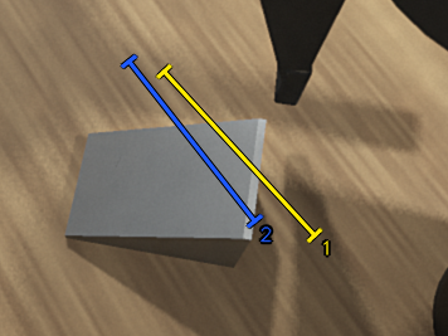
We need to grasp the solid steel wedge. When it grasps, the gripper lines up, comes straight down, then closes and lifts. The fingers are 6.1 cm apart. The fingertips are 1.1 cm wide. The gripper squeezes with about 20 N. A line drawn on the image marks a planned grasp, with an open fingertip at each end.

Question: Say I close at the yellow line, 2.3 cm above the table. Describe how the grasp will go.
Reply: It slips out of the fingers as they lift.
